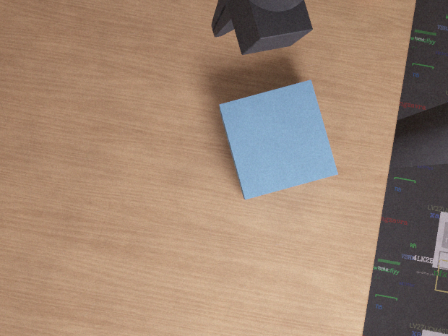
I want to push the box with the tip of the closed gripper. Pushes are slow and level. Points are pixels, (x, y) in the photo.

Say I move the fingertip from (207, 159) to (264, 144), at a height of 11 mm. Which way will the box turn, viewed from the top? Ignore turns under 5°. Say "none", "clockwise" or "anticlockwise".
none

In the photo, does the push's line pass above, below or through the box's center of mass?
Through it

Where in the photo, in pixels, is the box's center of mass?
(276, 141)
